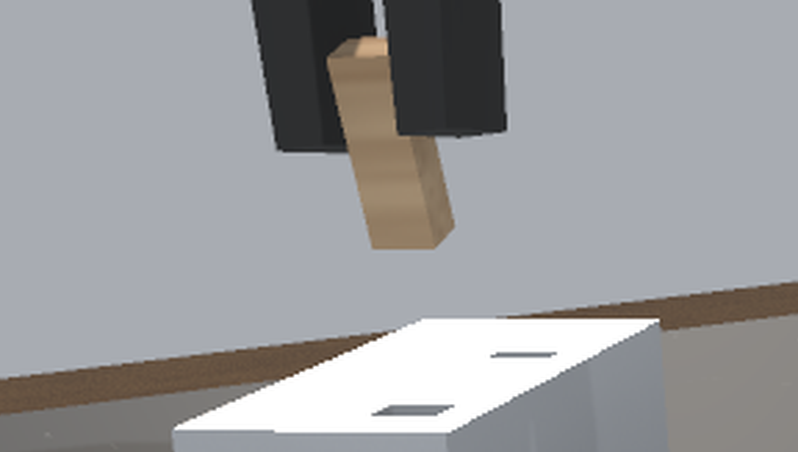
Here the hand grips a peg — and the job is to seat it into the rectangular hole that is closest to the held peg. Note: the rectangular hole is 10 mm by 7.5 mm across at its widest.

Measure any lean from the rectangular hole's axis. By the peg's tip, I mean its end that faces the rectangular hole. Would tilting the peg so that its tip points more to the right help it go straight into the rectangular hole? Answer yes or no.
no
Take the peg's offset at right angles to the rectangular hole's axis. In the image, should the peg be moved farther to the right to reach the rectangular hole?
No
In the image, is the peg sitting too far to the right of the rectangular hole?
Yes
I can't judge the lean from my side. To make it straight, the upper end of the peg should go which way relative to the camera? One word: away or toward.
away
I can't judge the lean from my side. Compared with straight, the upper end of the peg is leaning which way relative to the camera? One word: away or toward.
toward
